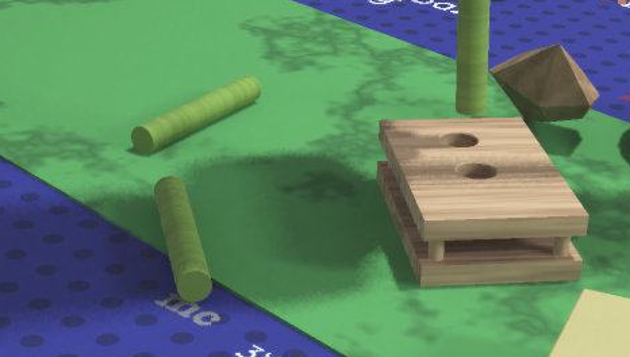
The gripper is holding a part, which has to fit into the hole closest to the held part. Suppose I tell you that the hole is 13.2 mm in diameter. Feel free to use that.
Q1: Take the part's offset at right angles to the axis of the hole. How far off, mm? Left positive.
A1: -3 mm
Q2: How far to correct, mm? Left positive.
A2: 3 mm
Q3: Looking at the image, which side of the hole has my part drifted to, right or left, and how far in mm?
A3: Right, 3 mm
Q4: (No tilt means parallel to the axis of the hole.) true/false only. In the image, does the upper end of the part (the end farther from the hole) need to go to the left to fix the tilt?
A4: false
